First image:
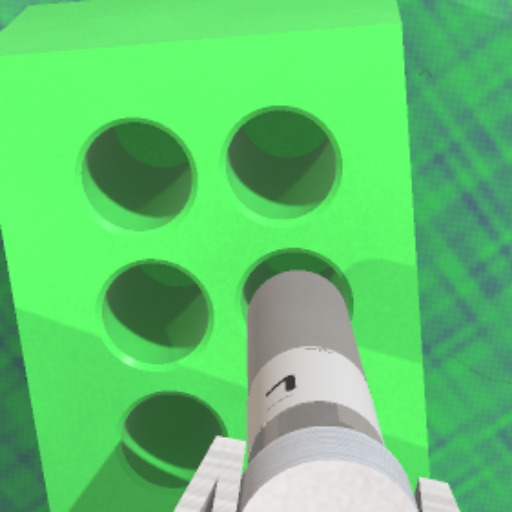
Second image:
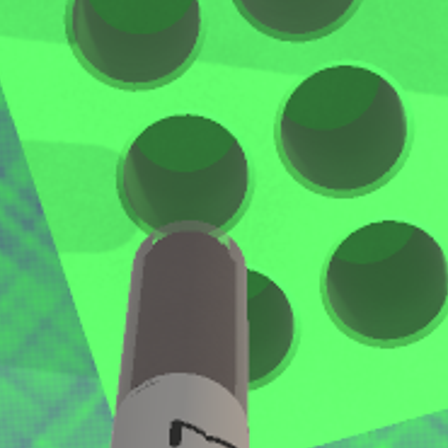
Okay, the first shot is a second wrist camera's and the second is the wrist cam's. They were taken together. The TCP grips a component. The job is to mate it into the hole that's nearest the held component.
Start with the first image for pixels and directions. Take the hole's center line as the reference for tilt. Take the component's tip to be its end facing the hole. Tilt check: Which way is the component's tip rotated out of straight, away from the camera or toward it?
The tip is rotated 7° away from the camera.
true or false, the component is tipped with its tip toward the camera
false
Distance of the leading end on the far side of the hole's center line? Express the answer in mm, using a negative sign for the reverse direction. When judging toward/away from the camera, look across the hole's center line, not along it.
-6.5
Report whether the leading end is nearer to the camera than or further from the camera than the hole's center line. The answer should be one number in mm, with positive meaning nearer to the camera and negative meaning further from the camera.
6.5
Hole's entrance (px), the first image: (294,305)
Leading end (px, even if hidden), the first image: (297,318)
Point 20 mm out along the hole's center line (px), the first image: (291,348)
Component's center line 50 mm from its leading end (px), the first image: (310,414)
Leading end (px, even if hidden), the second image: (189,271)
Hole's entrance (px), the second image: (185,177)
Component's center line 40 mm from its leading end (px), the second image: (182,408)
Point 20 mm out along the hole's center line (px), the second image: (186,212)
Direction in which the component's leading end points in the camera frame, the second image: [0.03, -0.42, 0.91]
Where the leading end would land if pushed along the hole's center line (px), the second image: (188,223)
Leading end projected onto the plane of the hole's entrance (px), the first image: (300,267)
